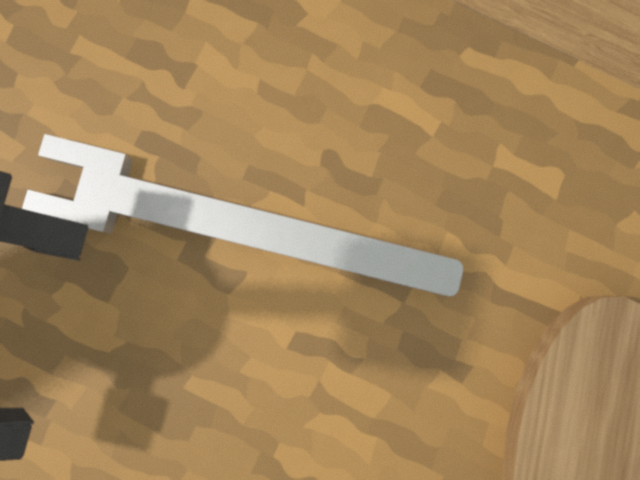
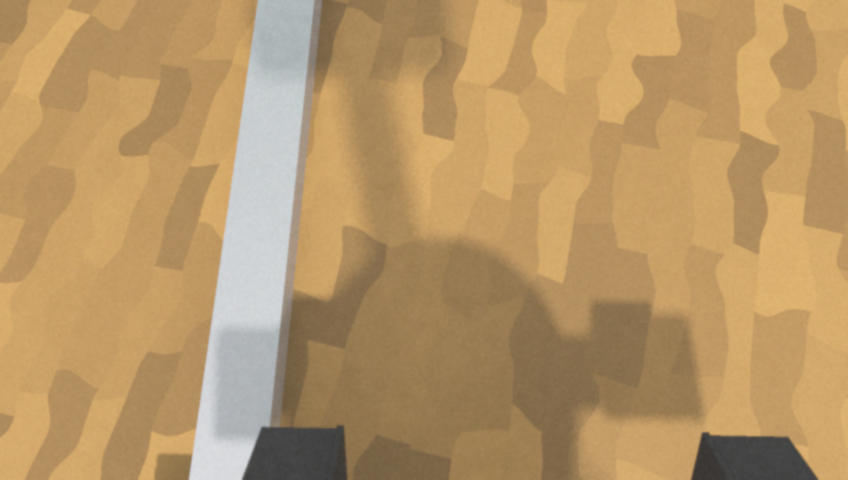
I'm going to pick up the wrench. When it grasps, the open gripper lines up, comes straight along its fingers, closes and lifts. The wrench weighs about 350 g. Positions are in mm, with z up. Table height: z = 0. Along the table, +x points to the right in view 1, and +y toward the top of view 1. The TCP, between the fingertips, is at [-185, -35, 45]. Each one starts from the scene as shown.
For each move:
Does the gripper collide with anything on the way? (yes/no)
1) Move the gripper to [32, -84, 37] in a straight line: no
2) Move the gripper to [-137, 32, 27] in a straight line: no
